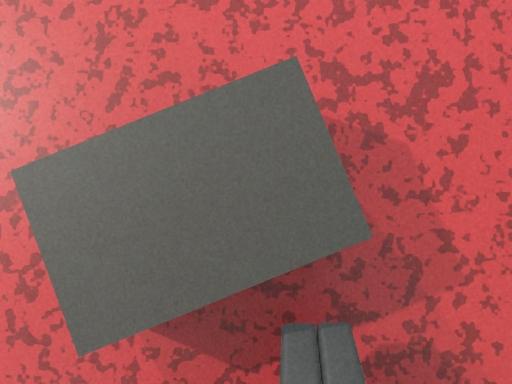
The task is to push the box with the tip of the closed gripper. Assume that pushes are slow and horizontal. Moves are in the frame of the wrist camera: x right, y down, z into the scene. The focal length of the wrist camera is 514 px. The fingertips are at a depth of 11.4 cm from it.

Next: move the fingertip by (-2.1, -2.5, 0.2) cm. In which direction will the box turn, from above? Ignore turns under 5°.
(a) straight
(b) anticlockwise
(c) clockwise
a
